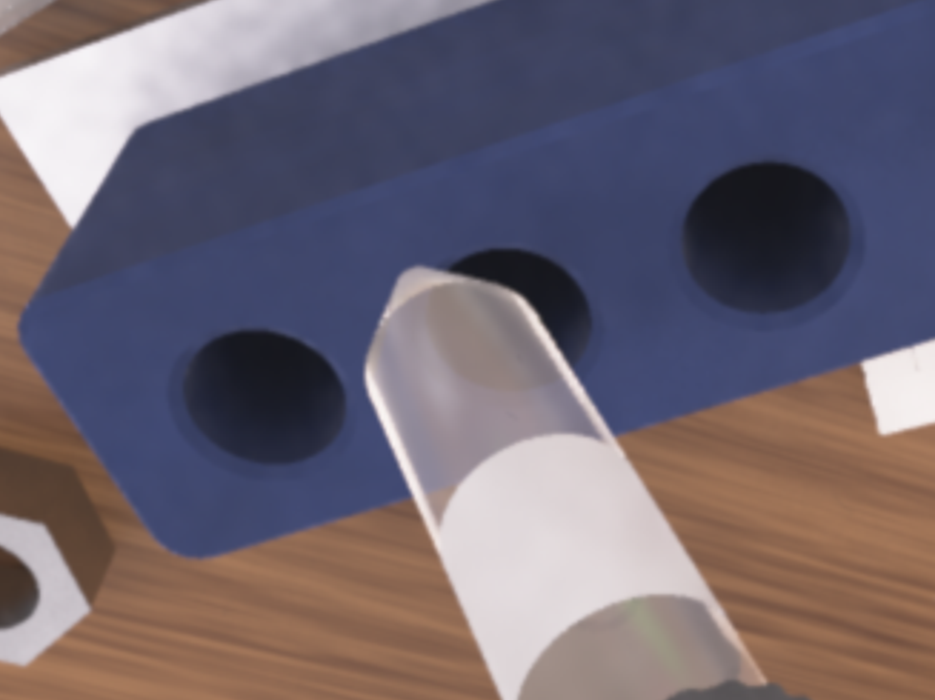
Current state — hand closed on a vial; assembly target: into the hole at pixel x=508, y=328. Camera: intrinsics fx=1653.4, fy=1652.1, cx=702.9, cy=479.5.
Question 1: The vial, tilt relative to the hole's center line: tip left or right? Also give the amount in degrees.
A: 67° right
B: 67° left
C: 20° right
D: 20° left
D
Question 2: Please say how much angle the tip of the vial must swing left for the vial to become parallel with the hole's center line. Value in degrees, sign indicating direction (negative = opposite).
-20
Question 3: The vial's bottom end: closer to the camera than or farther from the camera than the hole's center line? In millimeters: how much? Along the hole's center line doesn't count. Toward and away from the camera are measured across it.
closer, 10.4 mm
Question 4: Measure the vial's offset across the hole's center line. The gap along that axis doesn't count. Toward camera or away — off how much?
10.4 mm toward the camera.
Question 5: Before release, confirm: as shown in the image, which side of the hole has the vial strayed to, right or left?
Left
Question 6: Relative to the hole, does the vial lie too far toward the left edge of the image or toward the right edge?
It lies too far toward the left edge.
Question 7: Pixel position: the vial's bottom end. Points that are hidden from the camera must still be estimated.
(417, 286)
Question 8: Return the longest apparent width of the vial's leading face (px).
43 px
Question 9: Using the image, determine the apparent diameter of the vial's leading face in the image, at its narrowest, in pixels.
37 px
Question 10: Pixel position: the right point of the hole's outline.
(589, 343)
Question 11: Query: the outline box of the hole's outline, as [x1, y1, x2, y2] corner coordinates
[424, 254, 591, 397]
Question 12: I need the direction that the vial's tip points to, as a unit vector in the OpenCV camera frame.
[-0.37, -0.55, 0.75]
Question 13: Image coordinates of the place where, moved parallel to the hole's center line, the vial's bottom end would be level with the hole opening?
(425, 249)
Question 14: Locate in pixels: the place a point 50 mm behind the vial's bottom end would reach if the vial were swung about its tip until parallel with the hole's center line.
(367, 504)
